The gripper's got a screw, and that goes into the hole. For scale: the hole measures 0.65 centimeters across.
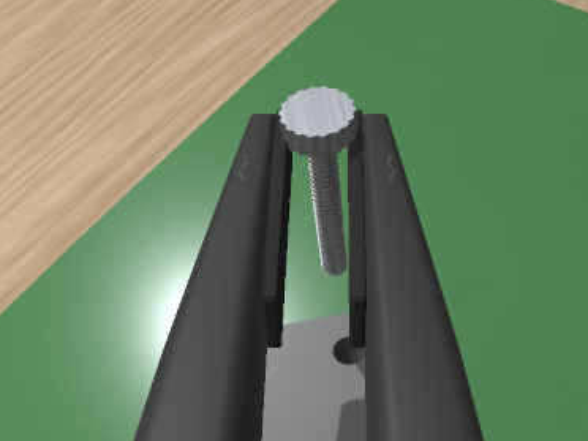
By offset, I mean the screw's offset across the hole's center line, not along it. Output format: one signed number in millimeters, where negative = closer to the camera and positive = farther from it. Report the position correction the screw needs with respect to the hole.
-9

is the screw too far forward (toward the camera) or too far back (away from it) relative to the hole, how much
too far back, 9 mm

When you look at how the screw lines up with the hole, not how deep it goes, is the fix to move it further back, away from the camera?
No

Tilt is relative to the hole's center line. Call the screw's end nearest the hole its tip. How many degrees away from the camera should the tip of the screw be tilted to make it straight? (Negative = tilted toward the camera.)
3°

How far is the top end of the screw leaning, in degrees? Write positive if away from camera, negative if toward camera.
+3°

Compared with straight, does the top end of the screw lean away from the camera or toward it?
away
